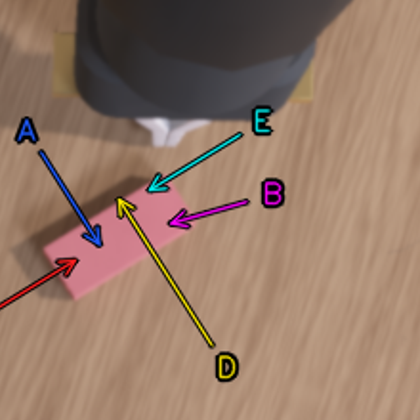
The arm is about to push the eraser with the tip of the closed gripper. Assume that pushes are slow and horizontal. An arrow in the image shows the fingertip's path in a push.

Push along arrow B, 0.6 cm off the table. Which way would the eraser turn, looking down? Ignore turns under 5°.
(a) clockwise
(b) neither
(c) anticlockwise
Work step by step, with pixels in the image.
The push goes from (246, 201) to (171, 223).
In the image, it goes mostly left.
The center of mass is at (119, 237).
The push's line passes through the center of mass.
Pushing left, through the center of mass, slides it with almost no turn.
Answer: b
